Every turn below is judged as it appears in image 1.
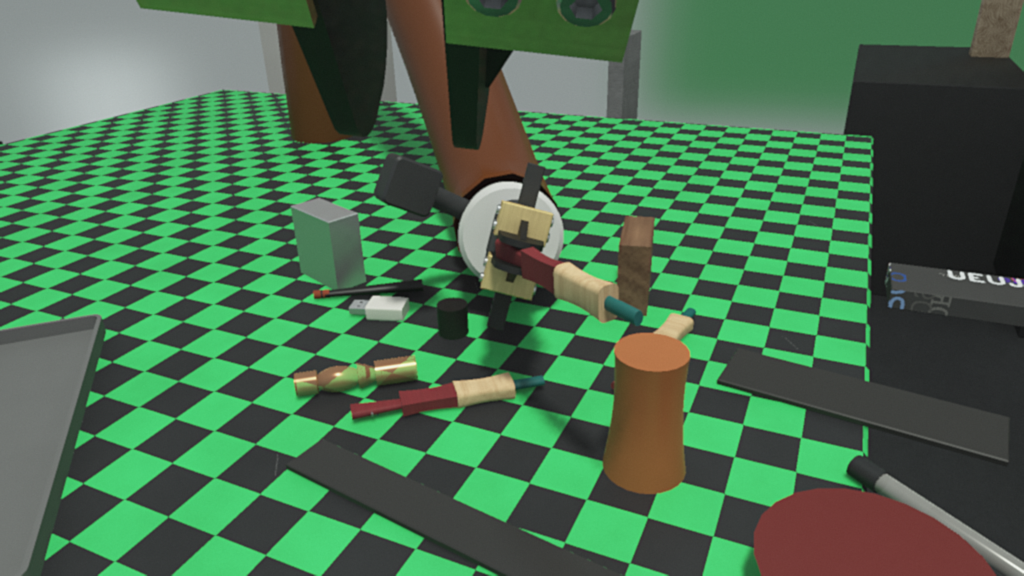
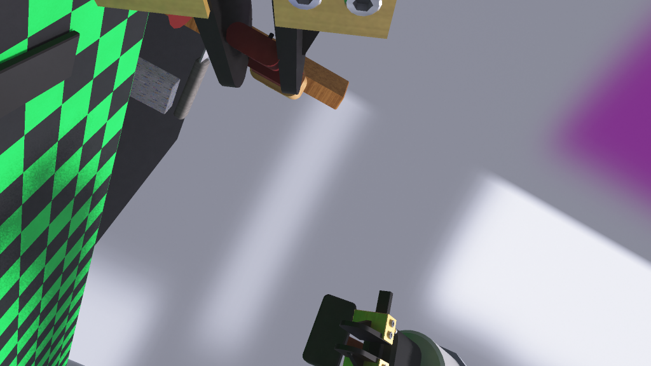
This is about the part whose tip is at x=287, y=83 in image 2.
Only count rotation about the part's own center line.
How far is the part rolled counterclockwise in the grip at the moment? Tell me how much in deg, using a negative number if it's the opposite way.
22

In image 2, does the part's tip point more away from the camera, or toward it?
away

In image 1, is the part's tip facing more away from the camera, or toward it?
toward
